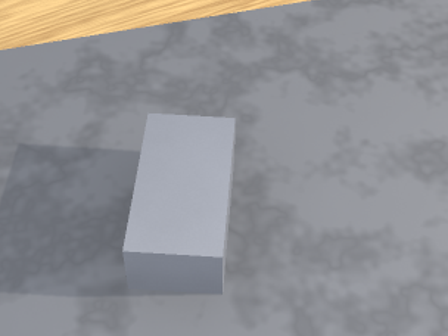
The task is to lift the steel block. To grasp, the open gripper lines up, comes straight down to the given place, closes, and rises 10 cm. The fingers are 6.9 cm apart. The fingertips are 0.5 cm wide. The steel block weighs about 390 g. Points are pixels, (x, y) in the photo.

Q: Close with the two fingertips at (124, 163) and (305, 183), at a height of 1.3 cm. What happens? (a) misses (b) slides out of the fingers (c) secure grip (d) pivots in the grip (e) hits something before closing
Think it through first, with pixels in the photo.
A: Way in: clear.
The fingers overlap it by 1.1 cm from their tips.
Width at the pads: 3.3 cm
Once gripped, the pads press on it about 5° from head-on.
Weight: about 390 g
Center of mass: (183, 199), 1.3 cm horizontally from the middle of where it's gripped
The pads can hold that.
Answer: c
